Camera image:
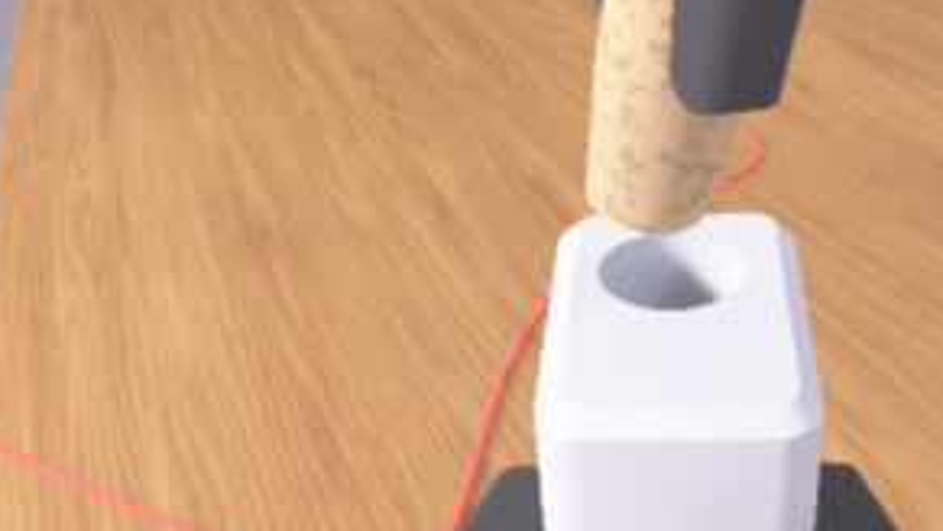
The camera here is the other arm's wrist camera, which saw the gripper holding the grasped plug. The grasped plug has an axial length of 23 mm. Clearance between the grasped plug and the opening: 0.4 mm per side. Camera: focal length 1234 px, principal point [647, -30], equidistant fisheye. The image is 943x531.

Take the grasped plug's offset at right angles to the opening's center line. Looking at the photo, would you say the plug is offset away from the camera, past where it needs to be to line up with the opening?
No
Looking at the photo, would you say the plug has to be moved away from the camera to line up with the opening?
Yes
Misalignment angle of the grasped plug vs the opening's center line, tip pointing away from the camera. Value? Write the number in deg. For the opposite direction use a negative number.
8
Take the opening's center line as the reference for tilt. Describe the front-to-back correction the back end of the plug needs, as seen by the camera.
Leaning away from the camera
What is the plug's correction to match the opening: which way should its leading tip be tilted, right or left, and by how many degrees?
Right, 11 degrees
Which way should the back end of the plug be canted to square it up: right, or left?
It should be canted left.
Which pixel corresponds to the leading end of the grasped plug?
[646, 196]
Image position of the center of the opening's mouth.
[671, 269]
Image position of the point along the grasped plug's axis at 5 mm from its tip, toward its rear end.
[658, 142]
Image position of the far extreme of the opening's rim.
[670, 232]
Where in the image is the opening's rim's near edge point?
[672, 311]
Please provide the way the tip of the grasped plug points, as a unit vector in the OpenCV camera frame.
[-0.17, 0.88, 0.43]
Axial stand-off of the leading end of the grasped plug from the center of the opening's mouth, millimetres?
9.2 mm
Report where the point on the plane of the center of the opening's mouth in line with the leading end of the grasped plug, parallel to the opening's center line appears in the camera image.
[648, 297]
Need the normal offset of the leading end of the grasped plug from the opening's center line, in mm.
4.5 mm
